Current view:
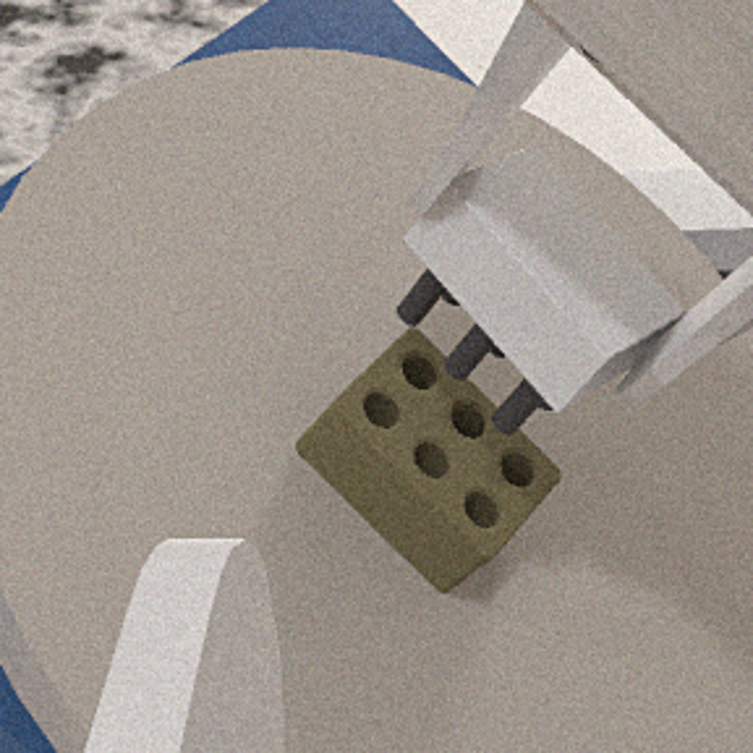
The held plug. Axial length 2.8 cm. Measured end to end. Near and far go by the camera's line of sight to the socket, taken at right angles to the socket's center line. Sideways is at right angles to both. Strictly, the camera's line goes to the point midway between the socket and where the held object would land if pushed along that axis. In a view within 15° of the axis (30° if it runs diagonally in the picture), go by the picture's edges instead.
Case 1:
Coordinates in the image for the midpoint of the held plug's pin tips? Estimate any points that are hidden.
(476, 357)

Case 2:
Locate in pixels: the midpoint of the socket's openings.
(452, 438)

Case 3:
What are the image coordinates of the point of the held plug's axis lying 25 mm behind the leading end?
(559, 259)

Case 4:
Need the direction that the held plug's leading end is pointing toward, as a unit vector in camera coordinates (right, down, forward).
[-0.47, 0.54, 0.69]

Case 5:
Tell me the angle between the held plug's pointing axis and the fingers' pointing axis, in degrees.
10.7 degrees

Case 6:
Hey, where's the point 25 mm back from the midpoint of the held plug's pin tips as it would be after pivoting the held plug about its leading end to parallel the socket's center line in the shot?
(554, 279)

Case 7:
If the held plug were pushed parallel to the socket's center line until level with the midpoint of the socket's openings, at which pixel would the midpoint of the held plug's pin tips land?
(436, 397)

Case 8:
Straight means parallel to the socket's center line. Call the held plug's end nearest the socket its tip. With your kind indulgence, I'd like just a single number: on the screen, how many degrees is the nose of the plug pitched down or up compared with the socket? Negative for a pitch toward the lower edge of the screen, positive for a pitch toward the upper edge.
-4.2°

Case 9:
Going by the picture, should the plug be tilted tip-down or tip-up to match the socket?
tip-up

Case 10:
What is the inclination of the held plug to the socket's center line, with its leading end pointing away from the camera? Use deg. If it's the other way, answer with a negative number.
-9.9

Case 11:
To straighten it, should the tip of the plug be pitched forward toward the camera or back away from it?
The tip should be pitched back away from the camera.

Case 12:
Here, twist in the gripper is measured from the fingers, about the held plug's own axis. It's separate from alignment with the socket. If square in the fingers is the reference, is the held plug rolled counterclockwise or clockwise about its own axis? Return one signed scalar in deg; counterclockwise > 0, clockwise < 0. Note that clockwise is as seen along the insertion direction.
-14.1

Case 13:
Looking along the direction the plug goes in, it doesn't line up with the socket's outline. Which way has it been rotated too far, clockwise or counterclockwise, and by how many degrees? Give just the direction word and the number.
clockwise 10.8

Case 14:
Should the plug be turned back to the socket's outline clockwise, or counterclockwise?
counterclockwise
